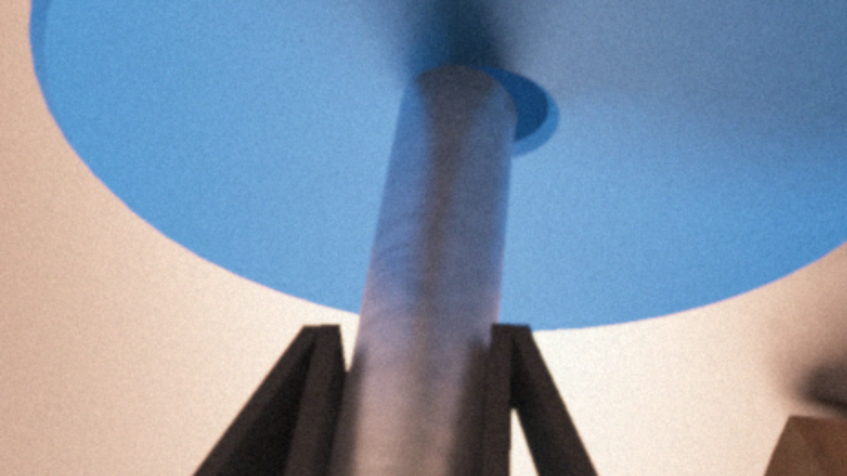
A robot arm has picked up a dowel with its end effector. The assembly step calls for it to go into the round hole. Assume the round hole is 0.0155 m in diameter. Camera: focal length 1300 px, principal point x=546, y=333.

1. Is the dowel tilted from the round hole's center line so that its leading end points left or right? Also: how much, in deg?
3° right

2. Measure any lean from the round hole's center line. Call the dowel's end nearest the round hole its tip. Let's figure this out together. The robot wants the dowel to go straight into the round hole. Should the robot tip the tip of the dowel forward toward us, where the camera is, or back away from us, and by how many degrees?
Forward toward us, 19 degrees.

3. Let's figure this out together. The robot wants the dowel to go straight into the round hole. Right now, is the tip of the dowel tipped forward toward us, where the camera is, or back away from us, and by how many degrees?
Back away from us, 19 degrees.

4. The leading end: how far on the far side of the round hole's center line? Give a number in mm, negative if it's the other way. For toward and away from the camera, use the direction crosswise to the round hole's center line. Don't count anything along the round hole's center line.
-3.1

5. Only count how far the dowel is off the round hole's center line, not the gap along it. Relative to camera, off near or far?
Near

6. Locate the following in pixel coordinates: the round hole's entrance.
x=479, y=116

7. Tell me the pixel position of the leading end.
x=457, y=115

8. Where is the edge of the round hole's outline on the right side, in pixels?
x=548, y=120

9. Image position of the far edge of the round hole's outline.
x=477, y=155

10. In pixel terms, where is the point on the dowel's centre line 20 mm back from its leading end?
x=441, y=234

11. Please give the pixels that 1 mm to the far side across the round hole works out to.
5.3

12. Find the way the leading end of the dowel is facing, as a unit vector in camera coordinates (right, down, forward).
[0.03, -0.70, 0.71]

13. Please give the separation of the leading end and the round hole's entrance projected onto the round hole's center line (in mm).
2.2

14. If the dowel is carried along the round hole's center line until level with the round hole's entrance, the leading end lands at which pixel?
x=458, y=98

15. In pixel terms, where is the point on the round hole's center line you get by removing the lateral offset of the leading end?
x=478, y=132
